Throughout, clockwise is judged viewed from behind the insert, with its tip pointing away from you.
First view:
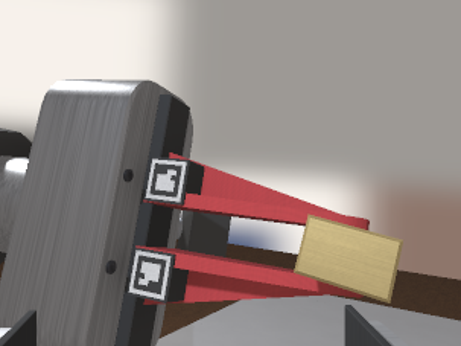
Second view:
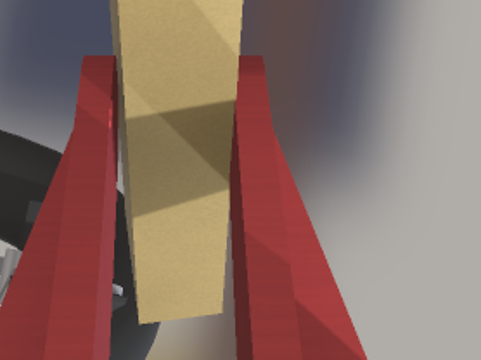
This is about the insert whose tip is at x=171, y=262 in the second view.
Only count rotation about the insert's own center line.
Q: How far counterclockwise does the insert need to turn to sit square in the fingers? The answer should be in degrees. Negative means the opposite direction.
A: -8

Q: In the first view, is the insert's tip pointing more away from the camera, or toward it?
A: toward
